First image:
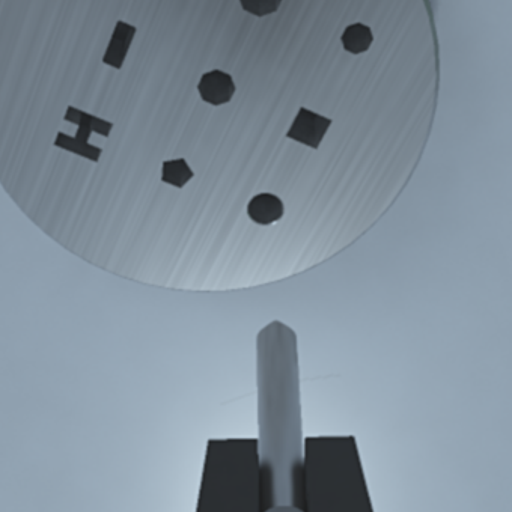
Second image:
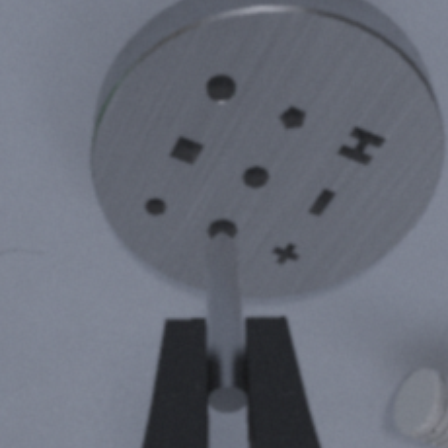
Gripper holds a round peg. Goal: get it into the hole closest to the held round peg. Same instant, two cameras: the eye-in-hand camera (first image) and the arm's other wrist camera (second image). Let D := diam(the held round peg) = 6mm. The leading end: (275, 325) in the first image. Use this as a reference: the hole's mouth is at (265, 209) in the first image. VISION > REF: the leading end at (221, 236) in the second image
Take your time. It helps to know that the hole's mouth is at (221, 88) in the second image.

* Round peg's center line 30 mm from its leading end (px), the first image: (281, 464)
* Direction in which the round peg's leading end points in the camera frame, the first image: [-0.01, -0.71, 0.71]
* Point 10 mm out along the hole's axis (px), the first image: (266, 239)
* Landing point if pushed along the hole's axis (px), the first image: (270, 184)
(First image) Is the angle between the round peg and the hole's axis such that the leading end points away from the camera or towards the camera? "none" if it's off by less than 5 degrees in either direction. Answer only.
none
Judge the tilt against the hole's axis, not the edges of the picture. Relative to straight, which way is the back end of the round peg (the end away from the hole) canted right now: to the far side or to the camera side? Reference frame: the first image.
Far side
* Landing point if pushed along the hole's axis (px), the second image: (216, 108)
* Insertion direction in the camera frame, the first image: [-0.01, -0.69, 0.73]
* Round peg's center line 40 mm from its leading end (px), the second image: (227, 397)
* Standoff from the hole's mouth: 42 mm
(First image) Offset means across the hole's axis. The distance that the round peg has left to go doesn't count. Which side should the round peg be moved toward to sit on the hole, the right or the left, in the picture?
left
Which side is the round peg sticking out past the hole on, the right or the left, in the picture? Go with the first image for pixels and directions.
right
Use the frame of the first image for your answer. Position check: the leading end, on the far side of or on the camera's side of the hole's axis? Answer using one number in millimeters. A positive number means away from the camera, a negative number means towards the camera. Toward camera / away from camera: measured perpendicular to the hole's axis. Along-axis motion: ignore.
-5
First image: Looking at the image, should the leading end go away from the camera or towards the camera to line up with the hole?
Away
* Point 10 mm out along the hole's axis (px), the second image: (222, 115)
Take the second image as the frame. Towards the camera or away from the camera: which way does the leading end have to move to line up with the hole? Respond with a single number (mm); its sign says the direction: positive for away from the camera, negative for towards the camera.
-5
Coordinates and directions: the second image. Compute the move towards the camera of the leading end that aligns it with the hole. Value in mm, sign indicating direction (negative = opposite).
5
